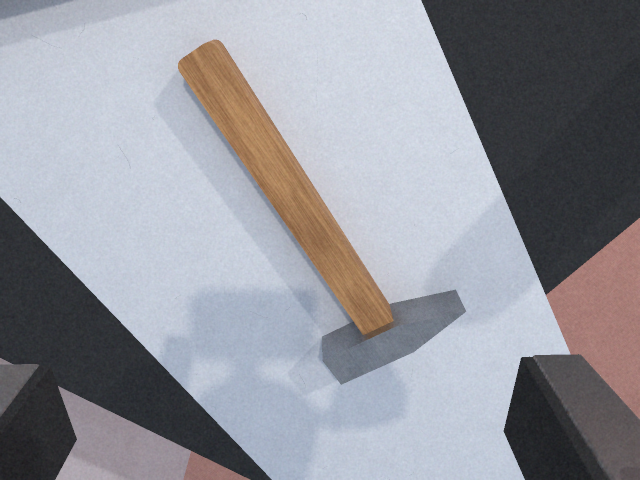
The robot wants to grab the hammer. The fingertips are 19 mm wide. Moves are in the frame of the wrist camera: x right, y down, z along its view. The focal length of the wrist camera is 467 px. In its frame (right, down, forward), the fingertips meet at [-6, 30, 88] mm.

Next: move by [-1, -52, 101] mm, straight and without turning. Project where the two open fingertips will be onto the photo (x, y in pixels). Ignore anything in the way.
[198, 187] and [405, 183]

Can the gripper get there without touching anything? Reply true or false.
true

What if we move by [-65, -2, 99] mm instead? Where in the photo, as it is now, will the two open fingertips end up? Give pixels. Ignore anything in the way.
[37, 311] and [248, 308]

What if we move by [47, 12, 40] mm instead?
[317, 393] and [623, 388]

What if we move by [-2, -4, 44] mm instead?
[144, 333] and [440, 328]
